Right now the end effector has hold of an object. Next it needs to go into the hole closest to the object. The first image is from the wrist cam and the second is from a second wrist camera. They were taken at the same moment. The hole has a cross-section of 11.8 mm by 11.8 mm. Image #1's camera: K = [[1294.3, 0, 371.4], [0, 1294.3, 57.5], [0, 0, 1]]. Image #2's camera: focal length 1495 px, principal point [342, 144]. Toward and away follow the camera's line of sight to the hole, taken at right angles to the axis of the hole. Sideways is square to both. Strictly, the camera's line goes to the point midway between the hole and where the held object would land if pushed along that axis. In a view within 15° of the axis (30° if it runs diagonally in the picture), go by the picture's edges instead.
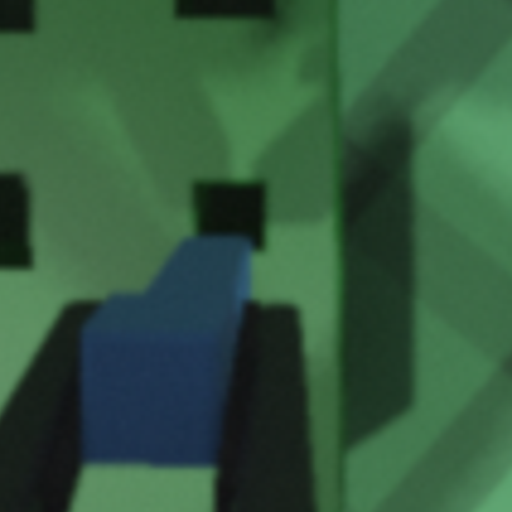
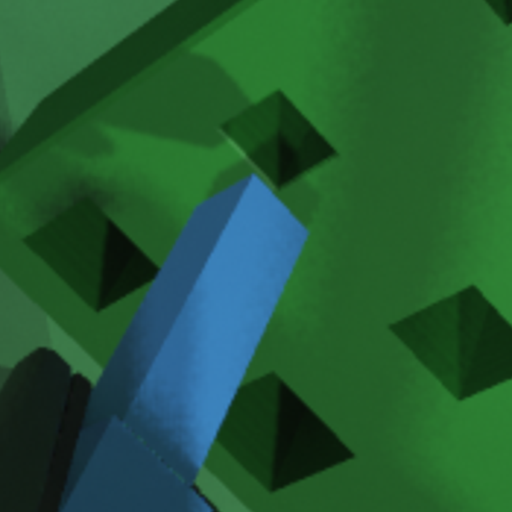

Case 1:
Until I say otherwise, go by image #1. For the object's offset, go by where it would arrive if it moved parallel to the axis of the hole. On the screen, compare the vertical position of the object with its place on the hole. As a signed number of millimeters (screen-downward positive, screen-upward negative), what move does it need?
-4.7 mm
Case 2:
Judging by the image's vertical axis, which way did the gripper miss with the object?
Down
